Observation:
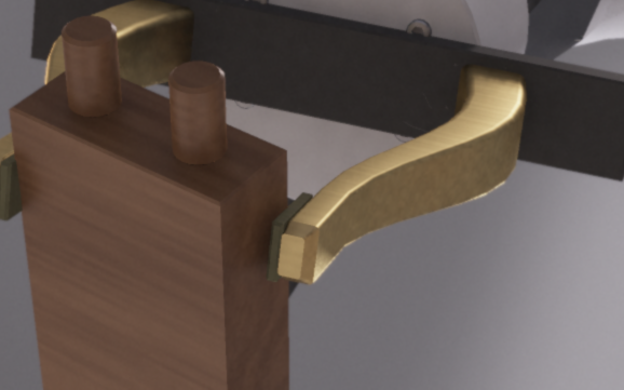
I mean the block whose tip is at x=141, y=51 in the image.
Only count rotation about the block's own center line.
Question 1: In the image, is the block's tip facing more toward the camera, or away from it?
toward

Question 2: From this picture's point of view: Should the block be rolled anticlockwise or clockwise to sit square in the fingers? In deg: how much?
anticlockwise, 16.1 degrees

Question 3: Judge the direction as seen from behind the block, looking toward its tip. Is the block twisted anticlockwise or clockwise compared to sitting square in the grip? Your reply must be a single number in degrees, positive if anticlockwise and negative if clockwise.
16.1

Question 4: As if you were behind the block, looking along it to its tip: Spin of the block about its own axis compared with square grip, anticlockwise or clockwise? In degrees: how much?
anticlockwise, 16.1 degrees
